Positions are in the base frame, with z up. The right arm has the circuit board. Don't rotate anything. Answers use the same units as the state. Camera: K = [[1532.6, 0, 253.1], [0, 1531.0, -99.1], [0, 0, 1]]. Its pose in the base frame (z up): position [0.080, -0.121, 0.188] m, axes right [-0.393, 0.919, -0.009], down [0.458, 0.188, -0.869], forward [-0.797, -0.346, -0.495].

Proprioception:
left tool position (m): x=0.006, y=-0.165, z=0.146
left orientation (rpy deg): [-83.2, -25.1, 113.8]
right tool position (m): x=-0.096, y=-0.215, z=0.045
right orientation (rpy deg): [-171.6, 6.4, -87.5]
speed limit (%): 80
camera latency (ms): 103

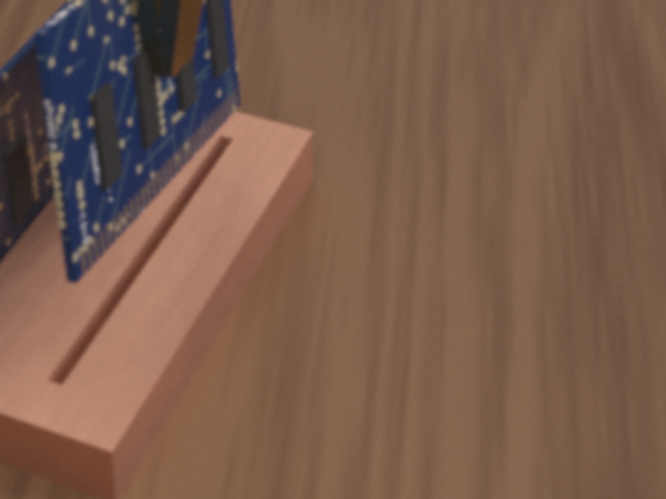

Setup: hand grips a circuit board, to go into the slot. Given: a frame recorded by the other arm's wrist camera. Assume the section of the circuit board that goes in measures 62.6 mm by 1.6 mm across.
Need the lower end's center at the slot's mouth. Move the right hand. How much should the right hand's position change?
x=0.000, y=-0.003, z=-0.014
